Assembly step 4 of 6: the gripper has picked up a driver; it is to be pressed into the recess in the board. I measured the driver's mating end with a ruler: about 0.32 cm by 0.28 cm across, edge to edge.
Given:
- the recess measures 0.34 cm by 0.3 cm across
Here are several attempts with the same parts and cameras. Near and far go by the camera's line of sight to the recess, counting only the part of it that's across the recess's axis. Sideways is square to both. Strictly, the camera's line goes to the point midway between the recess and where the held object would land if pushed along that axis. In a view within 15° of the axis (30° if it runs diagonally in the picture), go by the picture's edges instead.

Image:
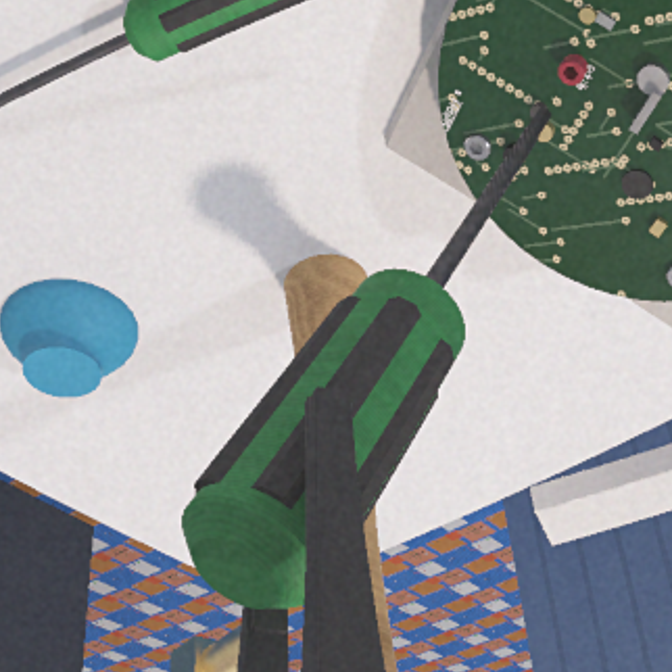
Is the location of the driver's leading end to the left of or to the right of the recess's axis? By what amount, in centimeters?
0.0 cm

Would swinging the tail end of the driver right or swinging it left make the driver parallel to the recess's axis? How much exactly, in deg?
0°

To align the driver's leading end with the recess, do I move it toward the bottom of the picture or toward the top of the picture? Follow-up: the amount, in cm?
0.0 cm

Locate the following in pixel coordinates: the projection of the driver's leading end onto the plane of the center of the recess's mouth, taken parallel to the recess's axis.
[570, 73]

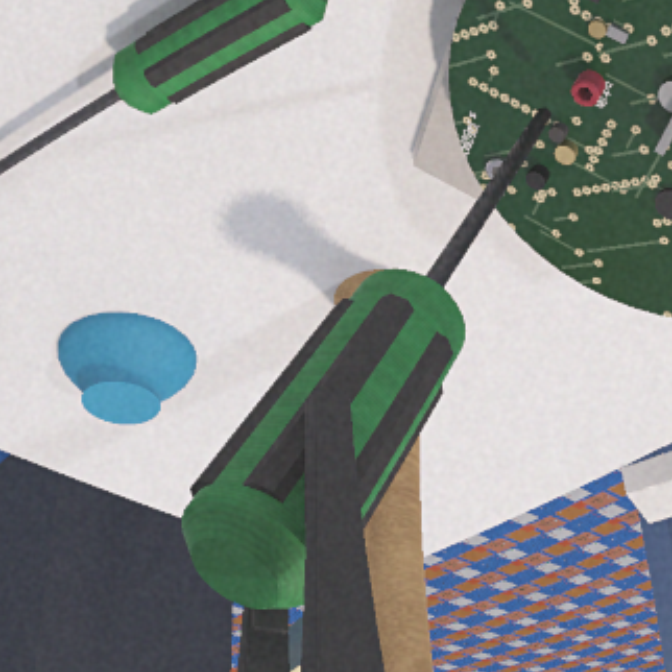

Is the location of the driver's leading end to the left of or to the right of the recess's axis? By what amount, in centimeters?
Left, 0.5 cm

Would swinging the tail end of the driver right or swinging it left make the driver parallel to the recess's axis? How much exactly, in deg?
Left, 1°

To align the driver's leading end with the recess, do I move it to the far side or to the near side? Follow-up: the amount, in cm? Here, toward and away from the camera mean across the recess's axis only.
Near side, 0.6 cm

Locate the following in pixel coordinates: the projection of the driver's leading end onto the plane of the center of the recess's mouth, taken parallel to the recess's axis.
[552, 102]

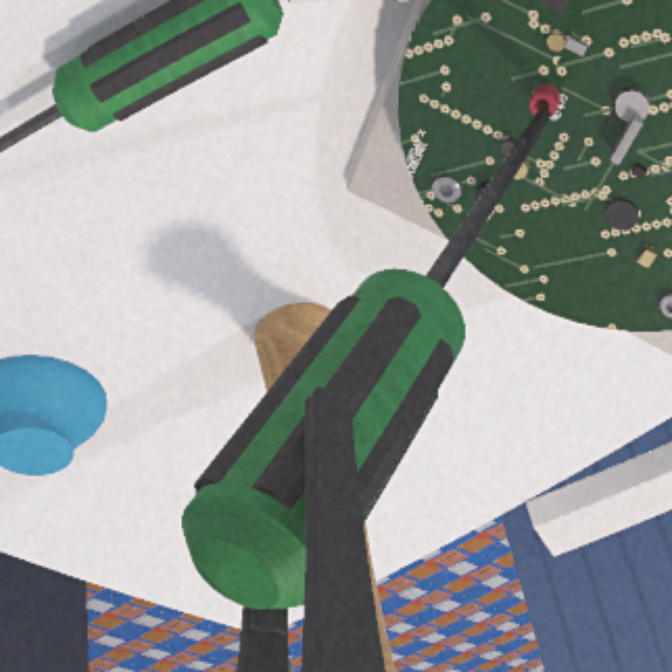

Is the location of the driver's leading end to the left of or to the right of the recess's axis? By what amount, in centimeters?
Right, 0.1 cm

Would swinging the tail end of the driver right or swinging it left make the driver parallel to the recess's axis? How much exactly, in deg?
Right, 5°

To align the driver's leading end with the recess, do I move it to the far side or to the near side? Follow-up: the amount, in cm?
Far side, 0.1 cm

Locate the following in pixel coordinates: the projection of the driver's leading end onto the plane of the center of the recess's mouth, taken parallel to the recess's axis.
[547, 105]

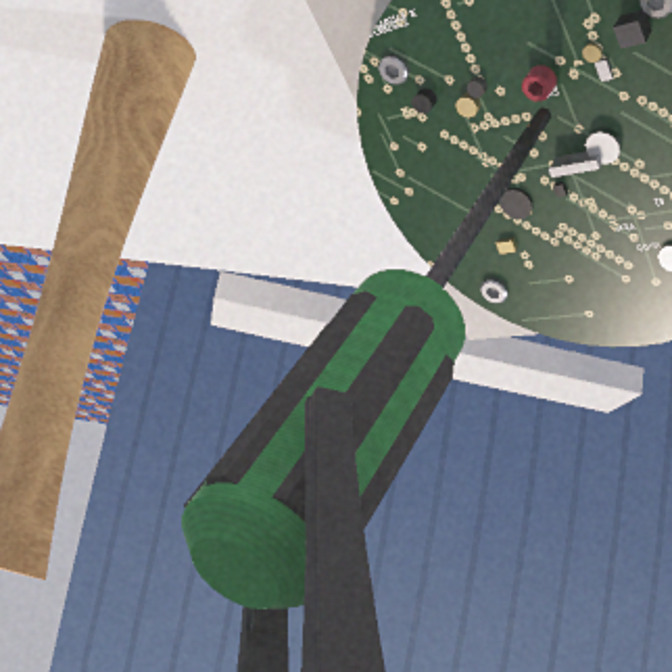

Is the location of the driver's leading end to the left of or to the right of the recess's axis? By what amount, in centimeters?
Right, 0.4 cm

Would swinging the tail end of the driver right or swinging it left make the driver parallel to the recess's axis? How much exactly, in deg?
0°

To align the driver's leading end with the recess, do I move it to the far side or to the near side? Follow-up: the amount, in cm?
Near side, 0.3 cm

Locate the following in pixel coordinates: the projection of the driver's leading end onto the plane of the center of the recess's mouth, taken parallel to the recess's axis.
[544, 113]
